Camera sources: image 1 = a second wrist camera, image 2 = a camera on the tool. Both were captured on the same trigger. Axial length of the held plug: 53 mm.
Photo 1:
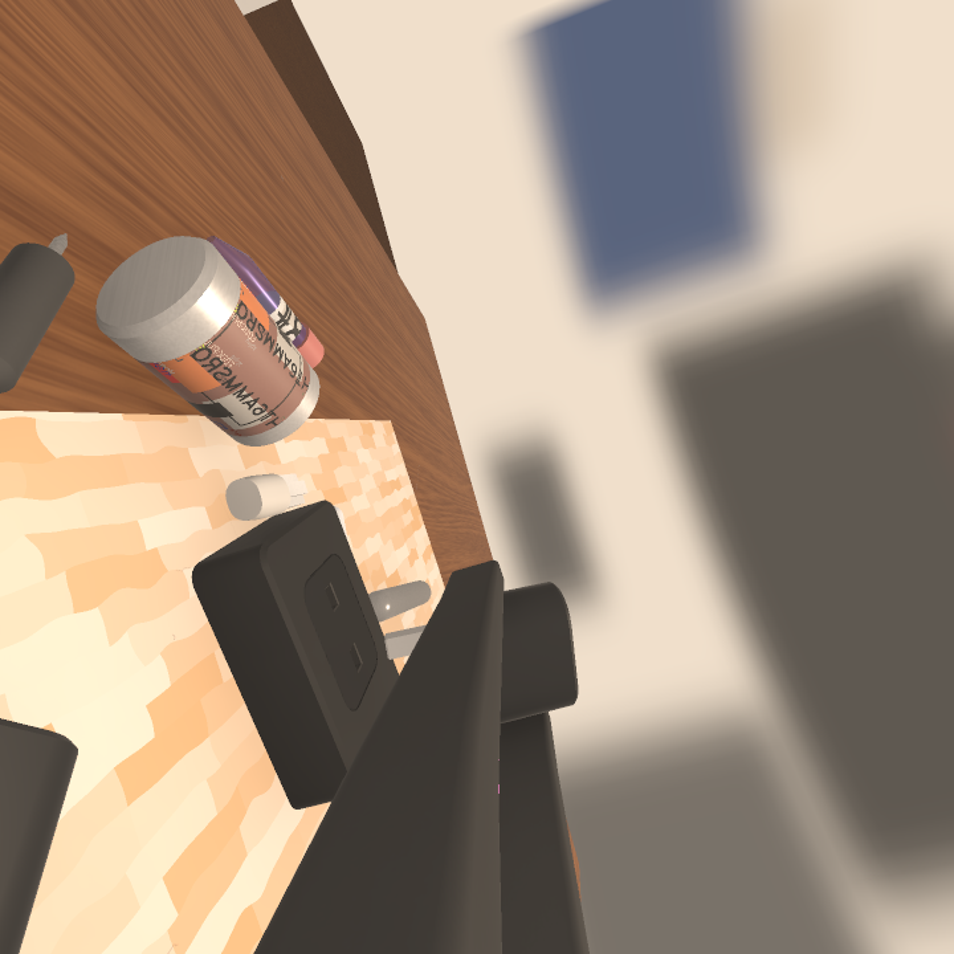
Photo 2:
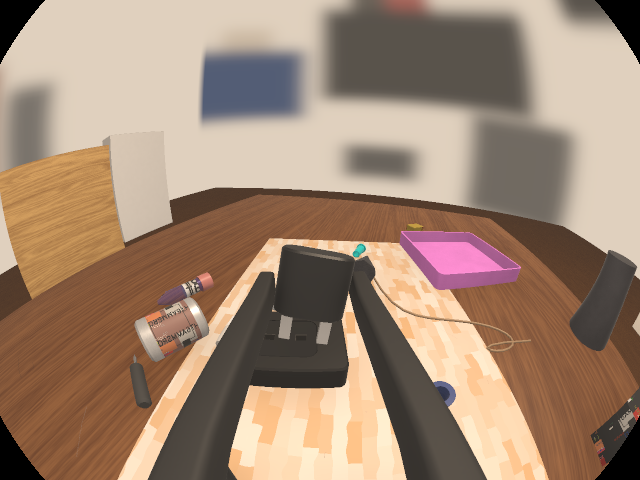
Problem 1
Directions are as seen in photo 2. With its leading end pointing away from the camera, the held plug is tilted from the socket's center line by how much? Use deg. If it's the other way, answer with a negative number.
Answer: -14
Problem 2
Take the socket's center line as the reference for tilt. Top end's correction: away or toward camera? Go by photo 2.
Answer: toward
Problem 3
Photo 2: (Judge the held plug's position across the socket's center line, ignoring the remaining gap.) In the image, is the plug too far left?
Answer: No
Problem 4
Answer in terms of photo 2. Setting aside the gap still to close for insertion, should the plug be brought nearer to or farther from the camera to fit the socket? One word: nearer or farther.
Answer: farther
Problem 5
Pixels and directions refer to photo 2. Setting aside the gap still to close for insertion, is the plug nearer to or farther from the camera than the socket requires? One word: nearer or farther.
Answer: nearer
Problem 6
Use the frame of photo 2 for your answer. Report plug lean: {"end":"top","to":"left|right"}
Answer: {"end":"top","to":"right"}
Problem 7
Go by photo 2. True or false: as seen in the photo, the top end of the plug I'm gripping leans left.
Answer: False
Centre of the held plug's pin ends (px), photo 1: (392, 681)
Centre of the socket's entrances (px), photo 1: (344, 627)
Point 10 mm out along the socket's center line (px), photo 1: (373, 619)
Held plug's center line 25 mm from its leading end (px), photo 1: (475, 662)
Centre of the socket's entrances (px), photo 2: (285, 337)
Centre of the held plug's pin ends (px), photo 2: (302, 340)
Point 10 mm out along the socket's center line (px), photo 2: (283, 326)
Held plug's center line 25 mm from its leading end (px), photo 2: (309, 301)
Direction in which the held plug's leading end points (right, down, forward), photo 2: [-0.18, 0.98, 0.09]
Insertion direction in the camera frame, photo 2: [-0.01, 0.93, 0.37]
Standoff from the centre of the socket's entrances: 15.7 mm
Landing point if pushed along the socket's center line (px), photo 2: (303, 356)
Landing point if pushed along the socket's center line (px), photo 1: (342, 694)
